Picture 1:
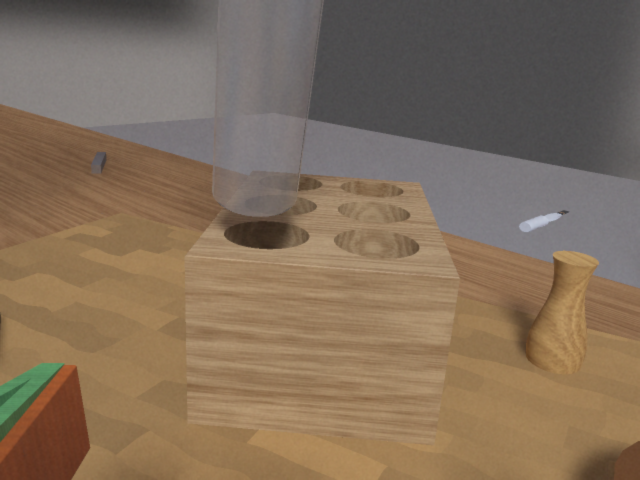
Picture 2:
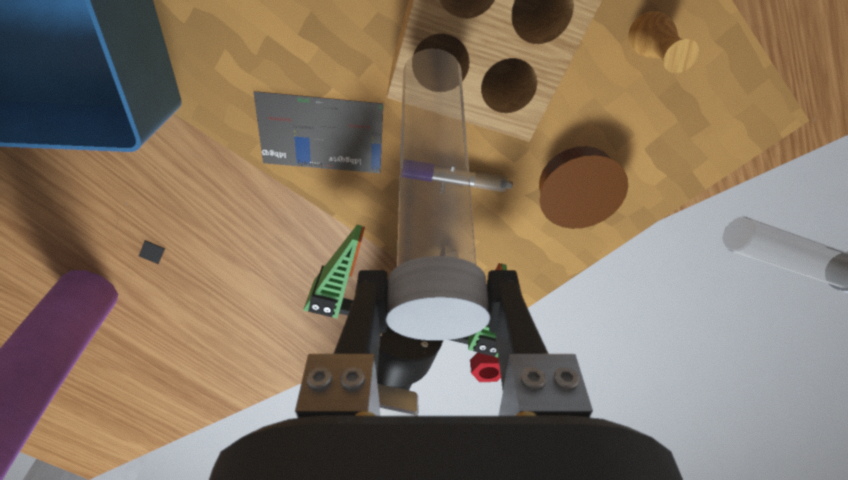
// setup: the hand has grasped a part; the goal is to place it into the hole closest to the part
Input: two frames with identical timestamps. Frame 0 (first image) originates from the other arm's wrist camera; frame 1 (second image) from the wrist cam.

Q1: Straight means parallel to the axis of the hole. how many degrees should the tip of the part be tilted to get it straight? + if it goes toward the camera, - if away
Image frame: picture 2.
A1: -17°
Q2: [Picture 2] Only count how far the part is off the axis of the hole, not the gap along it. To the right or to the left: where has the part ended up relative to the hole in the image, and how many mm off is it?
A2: To the left, 4.6 mm
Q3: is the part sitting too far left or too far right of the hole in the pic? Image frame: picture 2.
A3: too far left
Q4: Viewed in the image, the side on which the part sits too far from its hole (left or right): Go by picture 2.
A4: Left
